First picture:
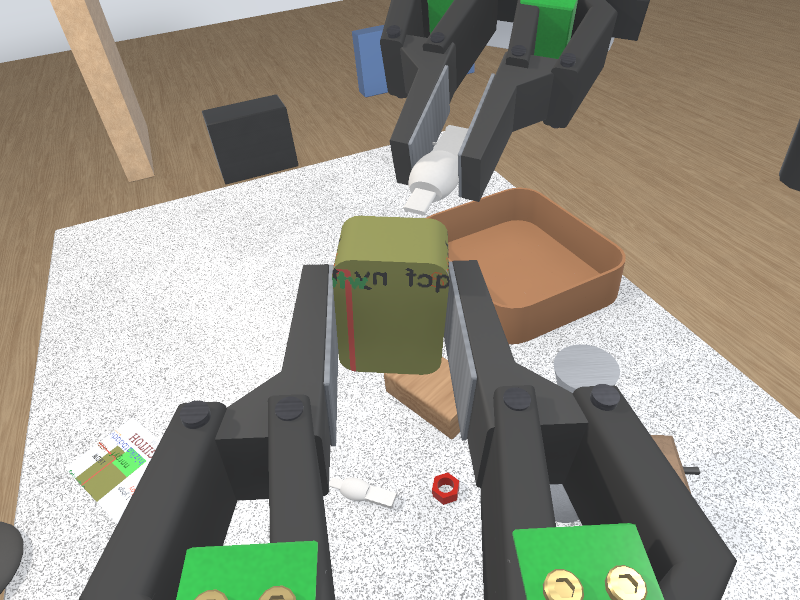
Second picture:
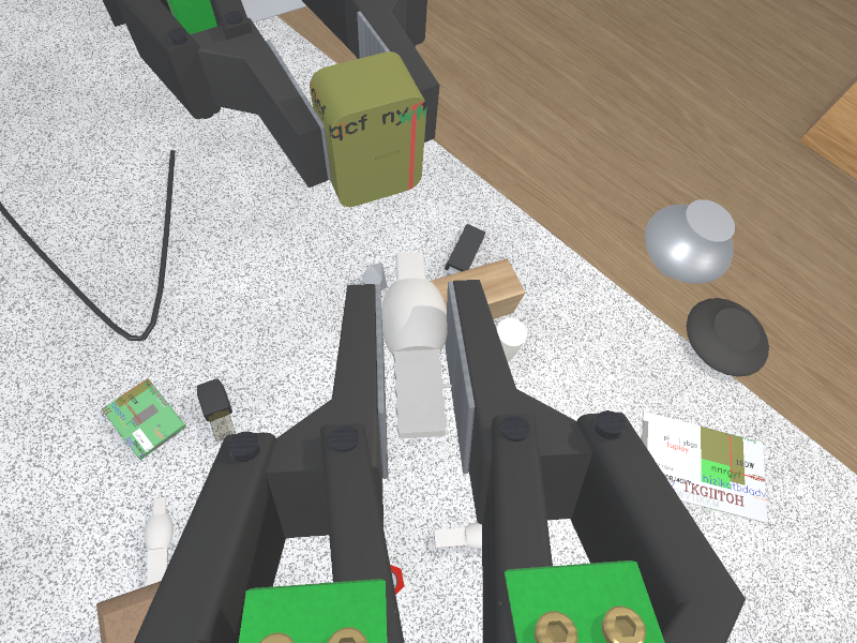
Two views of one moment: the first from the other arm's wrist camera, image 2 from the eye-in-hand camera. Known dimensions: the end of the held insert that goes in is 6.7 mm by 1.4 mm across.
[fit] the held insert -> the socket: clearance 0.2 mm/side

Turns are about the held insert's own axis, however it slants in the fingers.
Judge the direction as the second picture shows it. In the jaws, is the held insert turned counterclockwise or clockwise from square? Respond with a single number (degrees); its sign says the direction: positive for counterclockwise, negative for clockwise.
0
